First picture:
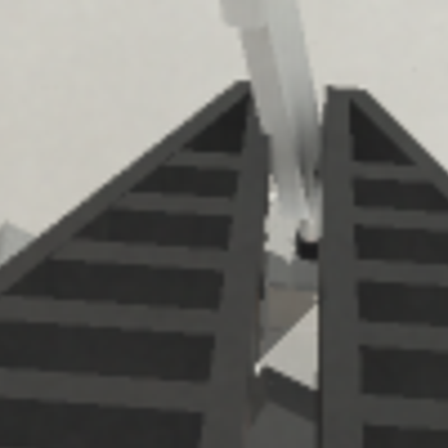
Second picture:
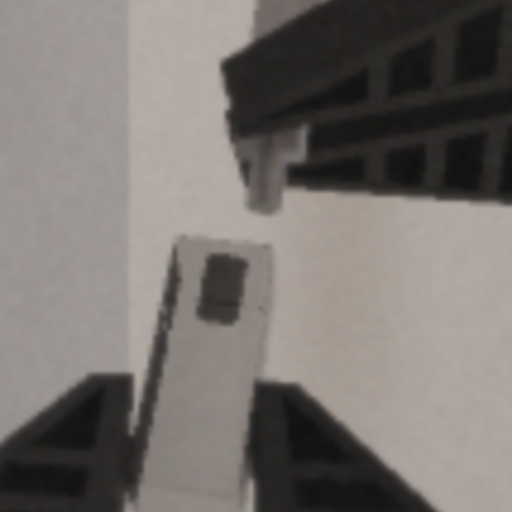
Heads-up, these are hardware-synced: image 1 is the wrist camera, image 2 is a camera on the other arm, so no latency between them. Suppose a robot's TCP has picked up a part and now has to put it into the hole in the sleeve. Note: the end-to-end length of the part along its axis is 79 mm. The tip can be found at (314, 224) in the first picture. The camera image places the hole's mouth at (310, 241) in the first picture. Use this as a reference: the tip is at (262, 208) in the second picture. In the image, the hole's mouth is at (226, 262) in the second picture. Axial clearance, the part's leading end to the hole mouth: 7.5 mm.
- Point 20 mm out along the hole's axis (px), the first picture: (321, 121)
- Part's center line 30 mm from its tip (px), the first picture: (270, 22)
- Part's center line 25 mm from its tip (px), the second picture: (286, 22)
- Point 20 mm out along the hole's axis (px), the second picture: (251, 119)
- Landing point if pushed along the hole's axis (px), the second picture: (253, 266)
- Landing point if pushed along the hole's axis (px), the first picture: (310, 267)
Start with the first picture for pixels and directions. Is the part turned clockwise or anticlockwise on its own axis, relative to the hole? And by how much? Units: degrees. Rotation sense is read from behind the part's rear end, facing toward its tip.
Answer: Unclear from this view: somewhere between 20° clockwise and 10° anticlockwise. A closer look or another angle would help.
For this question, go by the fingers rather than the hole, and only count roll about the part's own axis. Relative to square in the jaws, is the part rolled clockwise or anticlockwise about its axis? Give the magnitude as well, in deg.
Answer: Can't tell exactly from this view: probably between 37° clockwise and 7° clockwise. I'd look again from closer, or from another side.
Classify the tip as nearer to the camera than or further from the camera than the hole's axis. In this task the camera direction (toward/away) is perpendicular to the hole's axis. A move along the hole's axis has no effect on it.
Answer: Nearer
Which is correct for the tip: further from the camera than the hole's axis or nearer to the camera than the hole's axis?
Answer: Nearer
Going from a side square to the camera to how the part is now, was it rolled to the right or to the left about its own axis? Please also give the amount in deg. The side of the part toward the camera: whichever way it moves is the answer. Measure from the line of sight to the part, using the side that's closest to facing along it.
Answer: Unclear from this view: probably between 35° left and 4° left. A closer look or another angle would help.
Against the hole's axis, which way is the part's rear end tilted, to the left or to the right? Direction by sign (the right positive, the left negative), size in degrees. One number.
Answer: -11
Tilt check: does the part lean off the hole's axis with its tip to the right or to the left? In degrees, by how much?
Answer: Right, 11°
